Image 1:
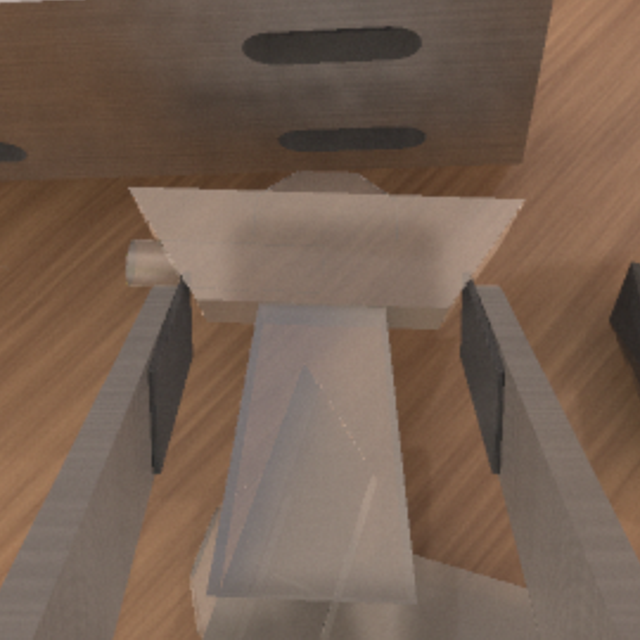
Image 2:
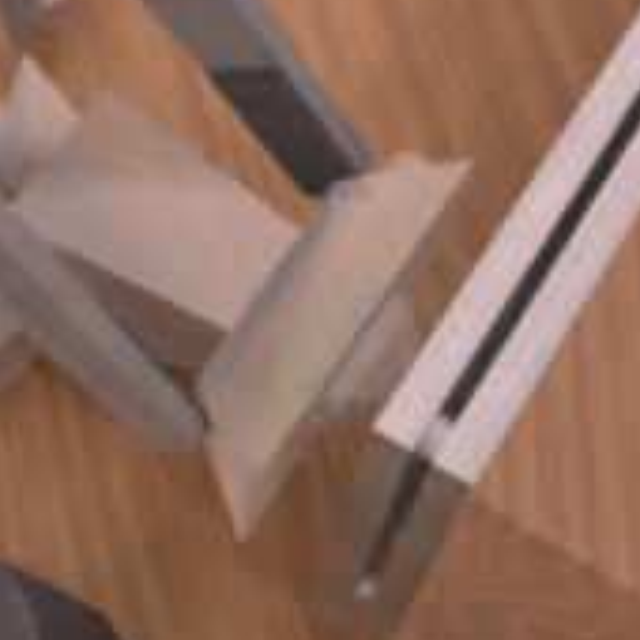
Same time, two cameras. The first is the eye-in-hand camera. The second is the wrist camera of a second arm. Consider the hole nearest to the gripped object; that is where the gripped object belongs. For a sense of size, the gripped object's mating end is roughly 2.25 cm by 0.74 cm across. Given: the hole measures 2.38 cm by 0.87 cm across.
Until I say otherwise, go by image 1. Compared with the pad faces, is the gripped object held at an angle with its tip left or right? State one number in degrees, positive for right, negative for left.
2
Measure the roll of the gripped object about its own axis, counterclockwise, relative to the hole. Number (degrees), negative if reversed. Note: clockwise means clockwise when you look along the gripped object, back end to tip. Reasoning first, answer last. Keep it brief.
Across its tip, its midline runs from (294, 174) to (360, 176)
Matched to the hole, that would run from (294, 176) to (360, 175)
So it's rolled about 7° clockwise
Answer: -7
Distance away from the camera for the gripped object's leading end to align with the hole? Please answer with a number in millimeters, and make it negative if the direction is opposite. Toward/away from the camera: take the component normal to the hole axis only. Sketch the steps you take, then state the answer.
Image 1: tip at (327, 175), hole at (351, 139)
Image 2: tip at (402, 379), hole at (423, 412)
Let g be the gap along the axis, d the offset away from image 1's camera, and s the offset to the right in image 1
s ≈ -3.9 mm
In image 1 it looks 5.8 mm out along the axis: 0.91 g + 0.41 d + 0.01 s = 5.8
In image 2 it looks 4.7 mm out along the axis: 1.0 g - 0.07 d + 0.03 s = 4.7
Solving: g = 5.0 mm, d = 3.1 mm
Answer: -3.1
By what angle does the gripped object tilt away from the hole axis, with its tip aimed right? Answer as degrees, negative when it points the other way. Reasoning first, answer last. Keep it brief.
Tip at (327, 175)
50 mm back along its center line: (314, 531)
If it were straight, that would be at (322, 532)
The difference has a component of 8.1 px left
At about 7.59 px/mm, that's 8.1 / 7.59 = 1.1 mm
Its back end leans asin(1.1 / 50) = 1° that way, so its tip points right
Answer: 1
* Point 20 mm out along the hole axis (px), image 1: (352, 263)
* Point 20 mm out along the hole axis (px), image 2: (293, 338)
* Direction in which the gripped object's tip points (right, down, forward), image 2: [0.82, 0.50, -0.27]
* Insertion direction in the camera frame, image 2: [0.83, 0.49, -0.26]
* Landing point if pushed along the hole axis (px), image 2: (434, 397)
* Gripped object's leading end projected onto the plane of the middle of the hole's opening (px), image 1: (327, 147)
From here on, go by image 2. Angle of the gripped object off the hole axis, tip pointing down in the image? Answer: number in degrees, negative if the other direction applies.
1
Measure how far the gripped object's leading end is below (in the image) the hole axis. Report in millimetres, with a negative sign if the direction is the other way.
-2.4
